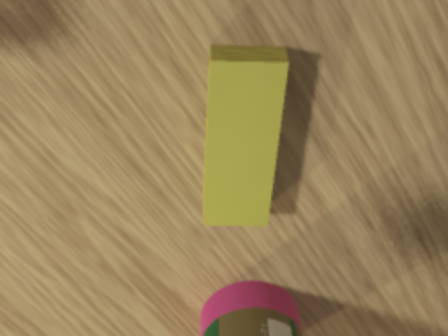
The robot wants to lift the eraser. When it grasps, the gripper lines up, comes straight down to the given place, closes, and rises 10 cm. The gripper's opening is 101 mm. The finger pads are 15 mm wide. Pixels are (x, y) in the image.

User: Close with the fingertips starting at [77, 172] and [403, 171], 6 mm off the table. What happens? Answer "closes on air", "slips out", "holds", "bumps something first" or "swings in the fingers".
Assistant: holds
